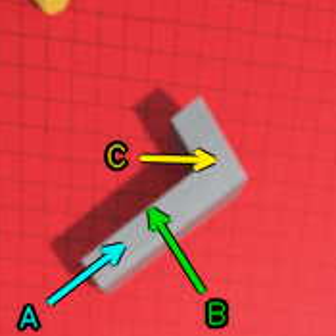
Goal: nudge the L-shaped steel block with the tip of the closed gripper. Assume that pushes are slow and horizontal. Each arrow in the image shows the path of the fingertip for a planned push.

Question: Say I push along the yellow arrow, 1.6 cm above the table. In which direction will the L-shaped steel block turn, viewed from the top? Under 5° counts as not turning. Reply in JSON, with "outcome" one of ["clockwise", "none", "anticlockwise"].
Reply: {"outcome": "clockwise"}
